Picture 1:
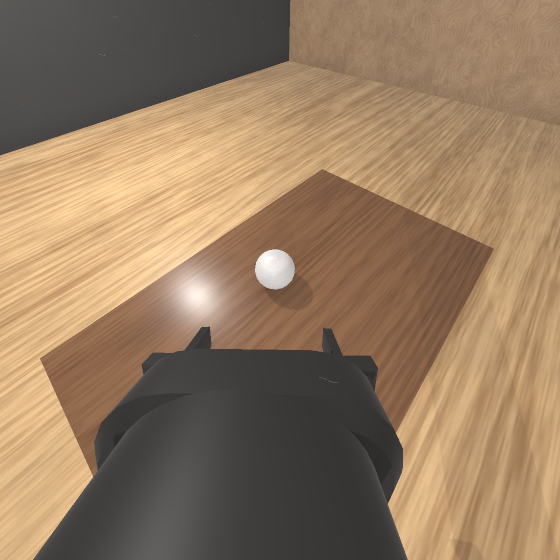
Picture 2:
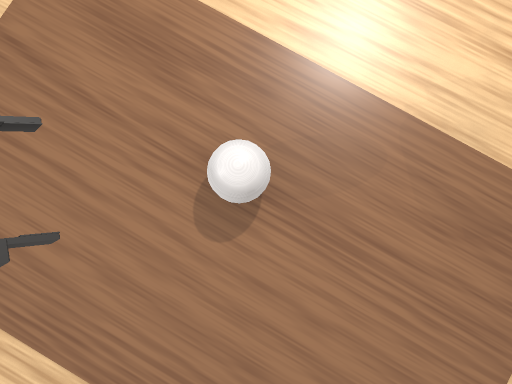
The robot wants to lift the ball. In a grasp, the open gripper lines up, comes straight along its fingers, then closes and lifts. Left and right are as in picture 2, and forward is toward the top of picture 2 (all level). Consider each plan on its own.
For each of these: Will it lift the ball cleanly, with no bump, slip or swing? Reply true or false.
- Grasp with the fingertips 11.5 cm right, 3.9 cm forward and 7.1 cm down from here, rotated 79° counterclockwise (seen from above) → false
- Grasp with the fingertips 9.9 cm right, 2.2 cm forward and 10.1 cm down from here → false
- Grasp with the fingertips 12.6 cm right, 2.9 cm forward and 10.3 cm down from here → true
